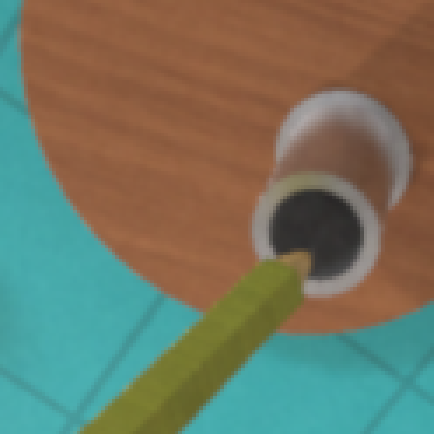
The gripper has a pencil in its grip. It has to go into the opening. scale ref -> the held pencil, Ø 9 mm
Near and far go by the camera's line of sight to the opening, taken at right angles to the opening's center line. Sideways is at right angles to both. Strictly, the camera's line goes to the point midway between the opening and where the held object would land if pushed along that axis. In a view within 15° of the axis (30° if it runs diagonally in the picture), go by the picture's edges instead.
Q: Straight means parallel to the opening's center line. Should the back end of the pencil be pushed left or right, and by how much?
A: Right, 11°
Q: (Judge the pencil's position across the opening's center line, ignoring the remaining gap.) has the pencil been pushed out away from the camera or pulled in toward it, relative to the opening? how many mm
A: pushed out away from the camera, 1.9 mm
